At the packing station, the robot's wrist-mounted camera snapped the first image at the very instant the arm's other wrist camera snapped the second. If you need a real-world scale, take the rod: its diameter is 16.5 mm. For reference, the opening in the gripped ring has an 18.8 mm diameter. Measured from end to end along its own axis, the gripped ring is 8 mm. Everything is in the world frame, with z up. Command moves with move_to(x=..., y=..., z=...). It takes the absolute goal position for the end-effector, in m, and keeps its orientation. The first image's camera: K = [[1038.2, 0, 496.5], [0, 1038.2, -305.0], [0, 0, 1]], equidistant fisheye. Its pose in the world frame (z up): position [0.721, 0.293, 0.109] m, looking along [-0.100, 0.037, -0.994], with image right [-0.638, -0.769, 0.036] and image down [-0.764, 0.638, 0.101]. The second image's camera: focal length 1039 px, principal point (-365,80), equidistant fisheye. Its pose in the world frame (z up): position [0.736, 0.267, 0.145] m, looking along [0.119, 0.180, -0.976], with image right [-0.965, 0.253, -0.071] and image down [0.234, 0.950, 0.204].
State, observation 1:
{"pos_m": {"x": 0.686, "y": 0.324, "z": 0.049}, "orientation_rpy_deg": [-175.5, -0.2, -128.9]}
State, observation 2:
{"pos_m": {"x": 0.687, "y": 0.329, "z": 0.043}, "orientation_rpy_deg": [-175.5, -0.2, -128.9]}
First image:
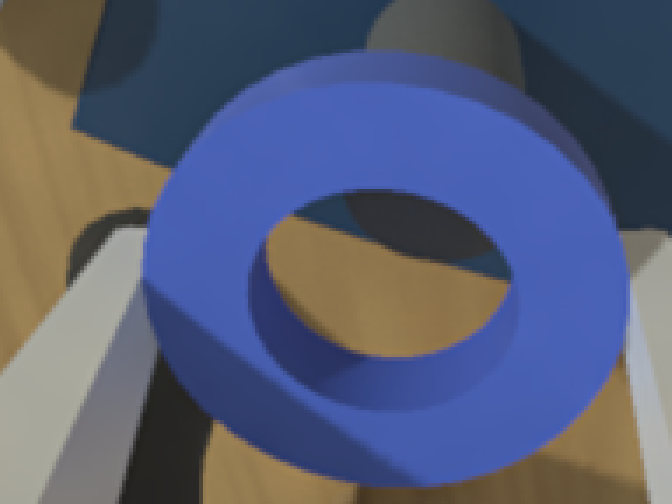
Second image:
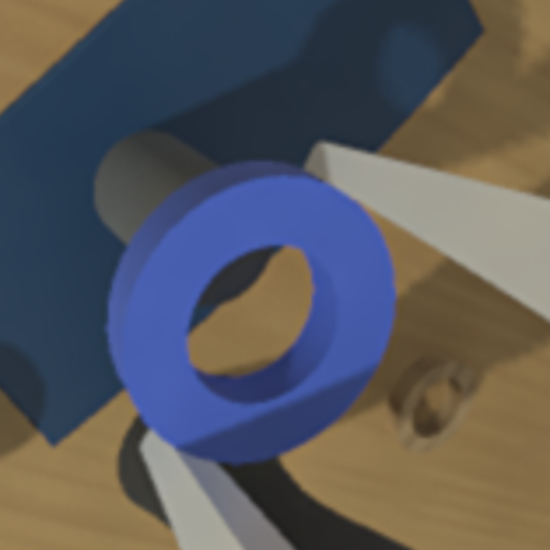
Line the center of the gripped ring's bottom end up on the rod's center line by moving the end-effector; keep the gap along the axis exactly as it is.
move_to(x=0.685, y=0.326, z=0.043)

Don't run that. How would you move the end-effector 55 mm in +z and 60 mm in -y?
move_to(x=0.687, y=0.269, z=0.098)

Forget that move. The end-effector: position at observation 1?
{"x": 0.686, "y": 0.324, "z": 0.049}

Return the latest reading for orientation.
[-175.5, -0.2, -128.9]
